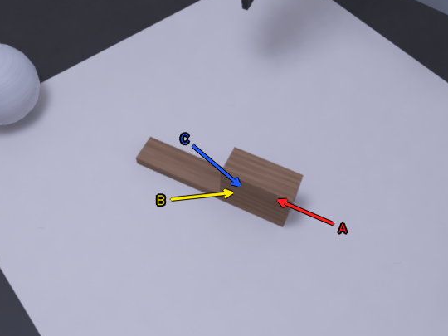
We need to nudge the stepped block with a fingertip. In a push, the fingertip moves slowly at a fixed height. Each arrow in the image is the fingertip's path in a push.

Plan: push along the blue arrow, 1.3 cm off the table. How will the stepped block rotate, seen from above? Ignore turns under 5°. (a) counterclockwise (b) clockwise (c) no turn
c
